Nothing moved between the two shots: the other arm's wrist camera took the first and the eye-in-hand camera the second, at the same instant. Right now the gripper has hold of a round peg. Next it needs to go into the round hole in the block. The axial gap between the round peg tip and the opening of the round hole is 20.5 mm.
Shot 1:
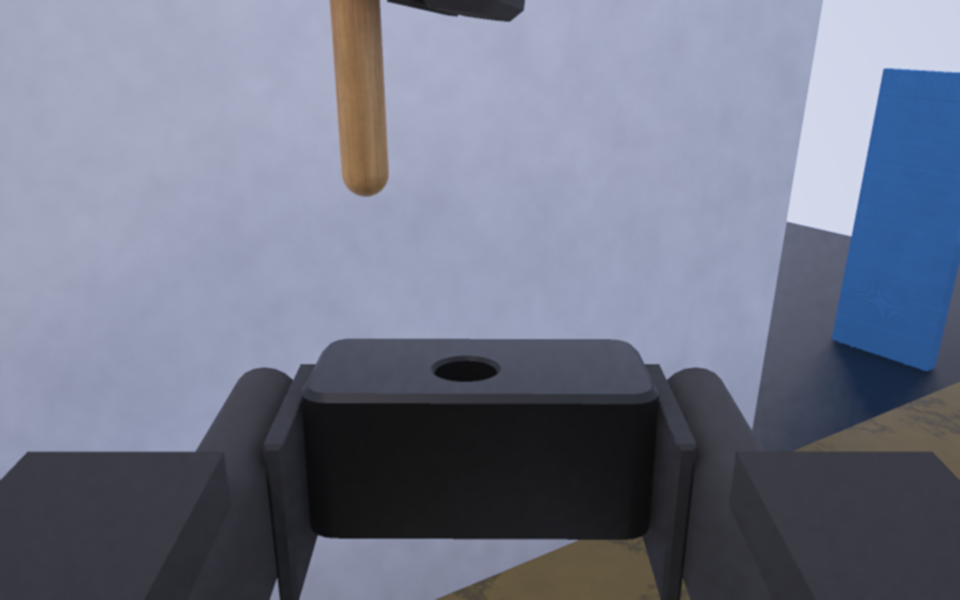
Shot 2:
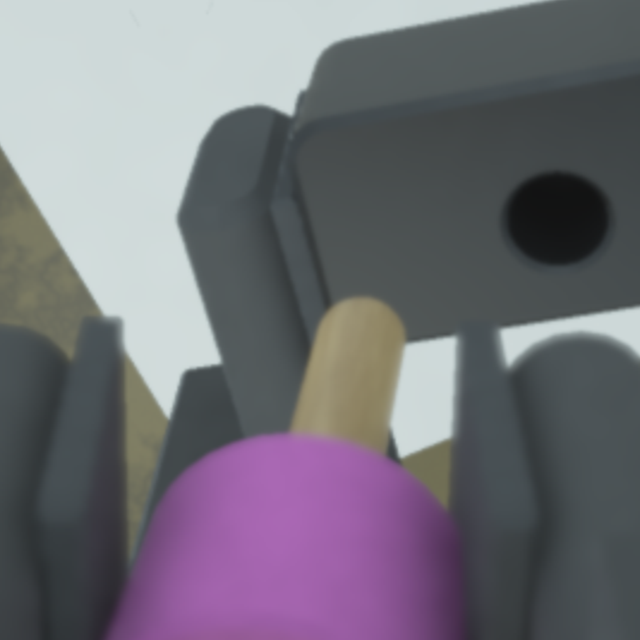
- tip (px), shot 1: (366, 196)
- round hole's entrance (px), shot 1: (465, 368)
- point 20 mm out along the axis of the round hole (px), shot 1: (464, 207)
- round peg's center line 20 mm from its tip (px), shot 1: (356, 22)
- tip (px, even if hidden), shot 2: (365, 321)
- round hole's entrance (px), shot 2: (557, 223)
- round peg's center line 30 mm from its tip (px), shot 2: (304, 584)
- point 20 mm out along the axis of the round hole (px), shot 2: (558, 349)
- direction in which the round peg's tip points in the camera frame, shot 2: [0.15, -0.39, 0.91]
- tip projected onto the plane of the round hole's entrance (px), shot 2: (389, 196)
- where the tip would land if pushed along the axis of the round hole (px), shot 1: (373, 354)
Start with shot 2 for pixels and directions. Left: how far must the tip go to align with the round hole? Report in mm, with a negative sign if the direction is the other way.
-12.8
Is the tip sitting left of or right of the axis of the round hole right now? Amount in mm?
left, 12.8 mm
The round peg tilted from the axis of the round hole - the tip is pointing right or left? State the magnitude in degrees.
right, 1°
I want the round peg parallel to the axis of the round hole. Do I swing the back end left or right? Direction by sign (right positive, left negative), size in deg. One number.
1
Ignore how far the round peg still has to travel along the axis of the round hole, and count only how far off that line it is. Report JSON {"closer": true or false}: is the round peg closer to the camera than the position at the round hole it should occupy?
{"closer": true}
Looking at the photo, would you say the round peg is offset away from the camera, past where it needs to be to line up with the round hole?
No
